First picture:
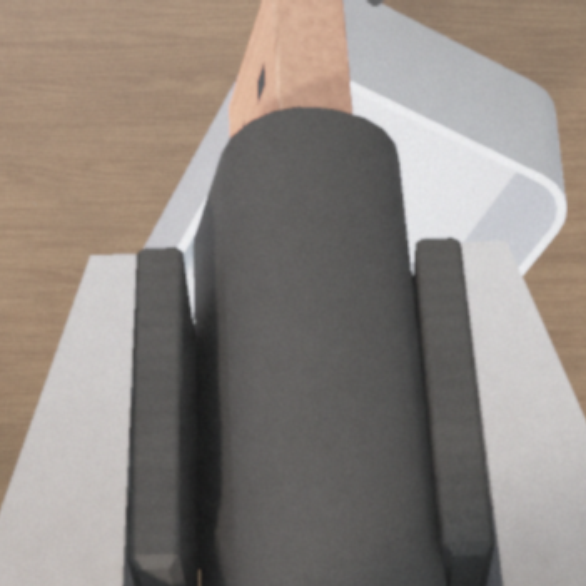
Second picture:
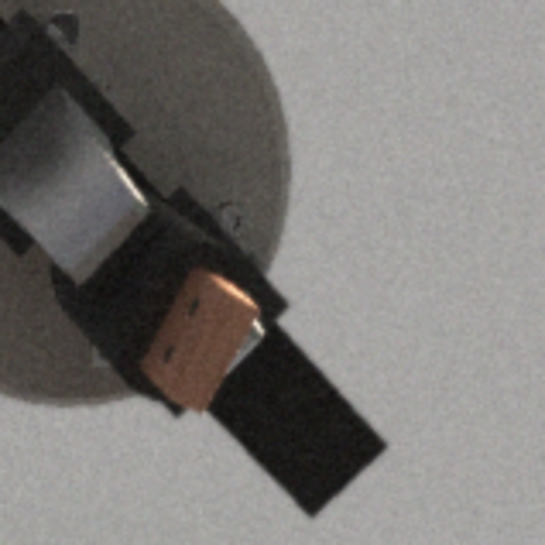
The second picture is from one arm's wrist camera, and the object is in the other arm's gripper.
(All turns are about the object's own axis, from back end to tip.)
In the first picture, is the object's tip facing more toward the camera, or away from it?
away
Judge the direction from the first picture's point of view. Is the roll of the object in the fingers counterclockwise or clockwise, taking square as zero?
clockwise
